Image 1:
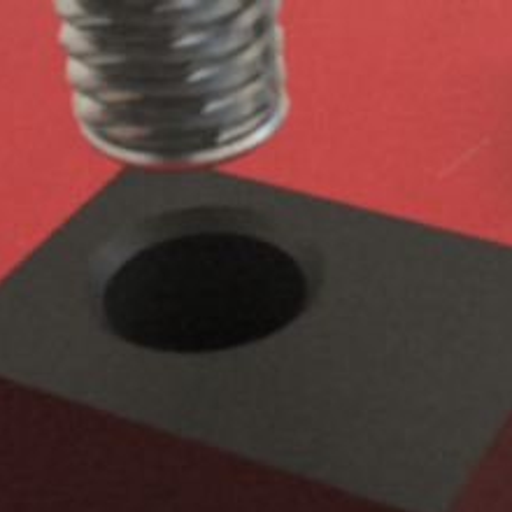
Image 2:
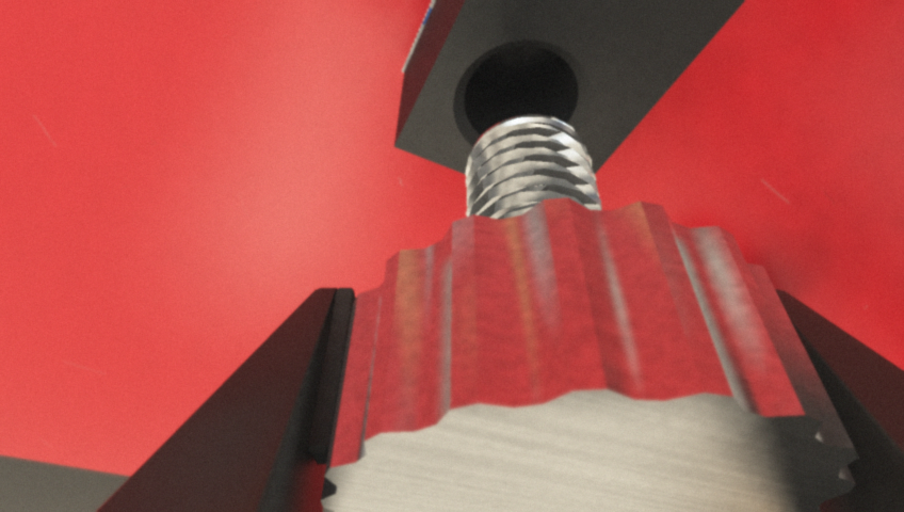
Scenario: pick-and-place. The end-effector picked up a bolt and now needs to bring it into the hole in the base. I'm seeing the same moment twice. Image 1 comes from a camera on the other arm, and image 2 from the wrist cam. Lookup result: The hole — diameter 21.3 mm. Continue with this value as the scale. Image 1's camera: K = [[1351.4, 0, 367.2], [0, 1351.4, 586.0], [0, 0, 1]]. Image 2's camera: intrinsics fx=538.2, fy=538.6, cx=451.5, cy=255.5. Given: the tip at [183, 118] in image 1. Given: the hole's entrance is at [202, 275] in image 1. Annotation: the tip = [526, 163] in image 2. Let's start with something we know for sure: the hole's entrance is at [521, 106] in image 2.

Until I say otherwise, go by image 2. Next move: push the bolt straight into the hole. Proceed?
Yes. It's lined up and straight, so push it straight in.
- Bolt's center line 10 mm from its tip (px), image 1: [169, 14]
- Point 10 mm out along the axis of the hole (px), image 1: [190, 190]
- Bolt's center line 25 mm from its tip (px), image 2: [542, 283]
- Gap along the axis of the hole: 17.3 mm
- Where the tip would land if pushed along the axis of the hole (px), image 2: [518, 105]
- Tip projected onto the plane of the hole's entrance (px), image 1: [205, 272]
